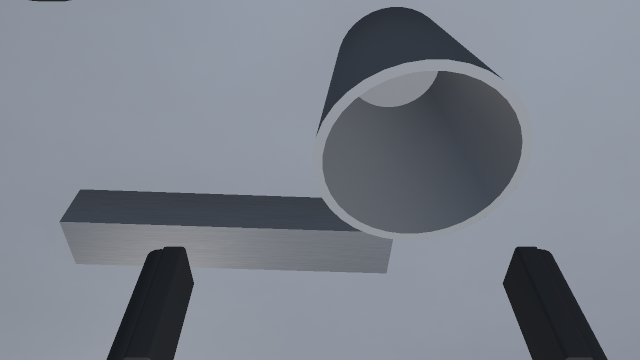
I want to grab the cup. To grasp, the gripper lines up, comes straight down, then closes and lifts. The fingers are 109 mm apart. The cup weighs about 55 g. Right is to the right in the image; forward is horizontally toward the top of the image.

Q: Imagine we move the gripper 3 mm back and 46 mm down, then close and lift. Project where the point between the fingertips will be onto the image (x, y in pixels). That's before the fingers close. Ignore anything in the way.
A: (344, 189)

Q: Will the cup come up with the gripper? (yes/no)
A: no

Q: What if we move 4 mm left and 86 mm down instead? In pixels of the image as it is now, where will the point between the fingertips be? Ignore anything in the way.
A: (332, 132)

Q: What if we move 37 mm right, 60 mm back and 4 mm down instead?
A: (429, 354)
